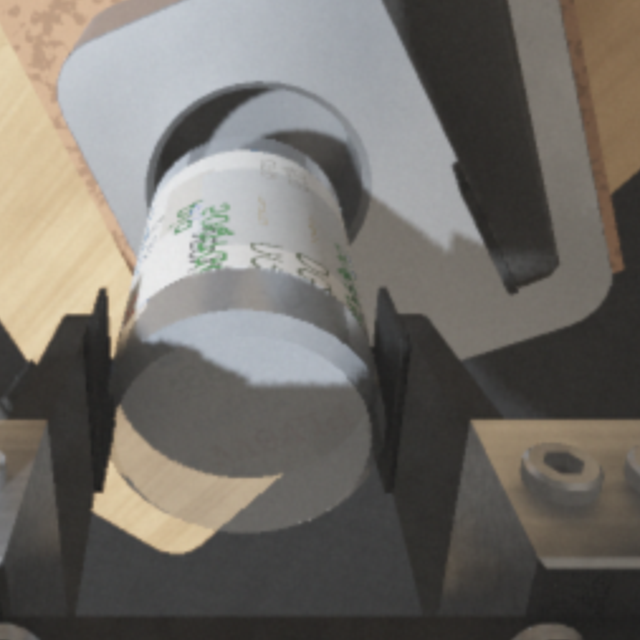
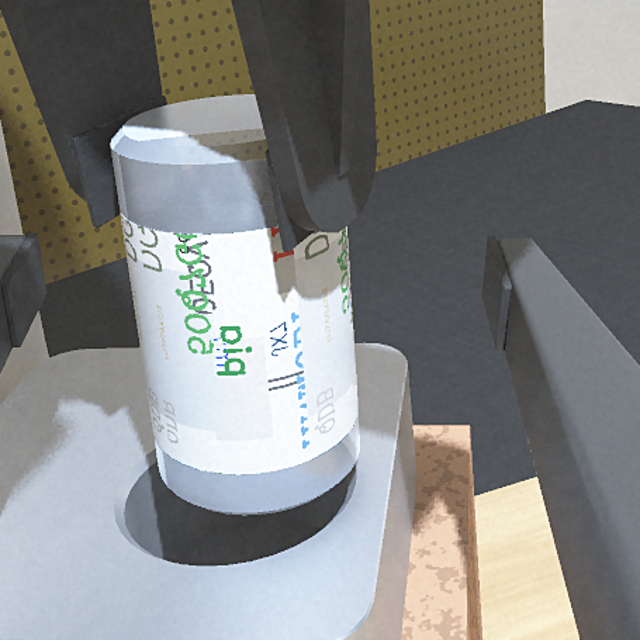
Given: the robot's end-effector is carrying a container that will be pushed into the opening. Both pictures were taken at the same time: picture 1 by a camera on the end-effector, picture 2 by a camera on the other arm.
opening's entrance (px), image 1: (258, 193)
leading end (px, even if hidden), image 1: (244, 222)
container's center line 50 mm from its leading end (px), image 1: (242, 384)
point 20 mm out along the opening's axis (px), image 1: (263, 241)
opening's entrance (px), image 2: (236, 482)
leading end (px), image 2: (260, 458)
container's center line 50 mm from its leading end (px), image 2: (232, 188)
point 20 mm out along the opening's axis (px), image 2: (219, 381)
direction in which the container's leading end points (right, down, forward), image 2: [0.06, 0.94, 0.35]
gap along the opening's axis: 2.8 mm
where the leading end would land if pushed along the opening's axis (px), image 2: (262, 471)
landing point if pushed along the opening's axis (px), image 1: (244, 216)
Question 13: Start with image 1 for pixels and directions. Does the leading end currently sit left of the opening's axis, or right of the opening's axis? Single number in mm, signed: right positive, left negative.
-3.0
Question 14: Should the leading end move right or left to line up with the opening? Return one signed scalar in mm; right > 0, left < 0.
3.0
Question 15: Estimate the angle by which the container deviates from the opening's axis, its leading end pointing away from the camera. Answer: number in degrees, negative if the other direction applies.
0
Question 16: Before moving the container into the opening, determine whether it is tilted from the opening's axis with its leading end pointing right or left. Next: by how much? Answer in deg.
right, 2 deg
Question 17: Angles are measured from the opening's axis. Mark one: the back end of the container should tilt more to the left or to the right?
right
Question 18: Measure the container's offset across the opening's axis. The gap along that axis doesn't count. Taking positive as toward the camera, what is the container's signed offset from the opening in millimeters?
-4.3 mm
